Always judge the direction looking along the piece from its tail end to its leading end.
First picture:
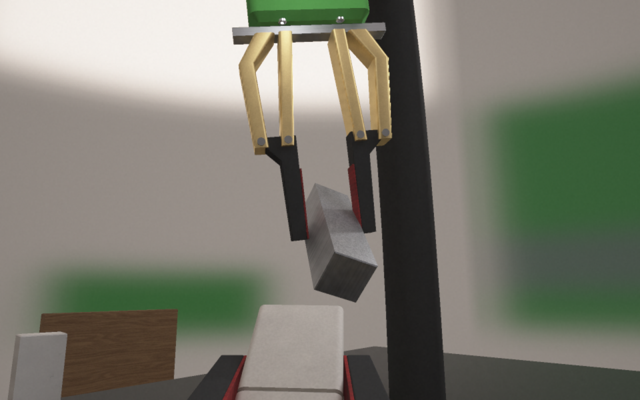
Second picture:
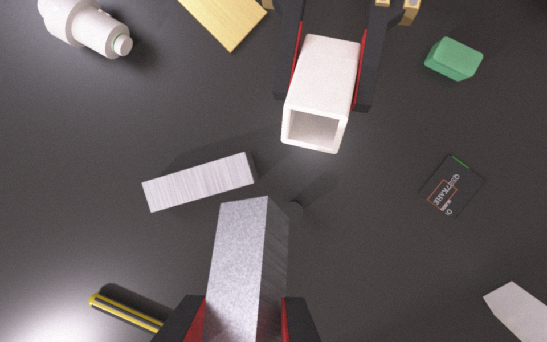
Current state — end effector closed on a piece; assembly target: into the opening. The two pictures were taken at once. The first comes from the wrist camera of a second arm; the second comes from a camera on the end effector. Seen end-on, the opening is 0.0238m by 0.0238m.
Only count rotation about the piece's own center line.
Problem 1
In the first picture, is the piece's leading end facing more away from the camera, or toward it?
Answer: toward

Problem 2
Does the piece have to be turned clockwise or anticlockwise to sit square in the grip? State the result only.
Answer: clockwise
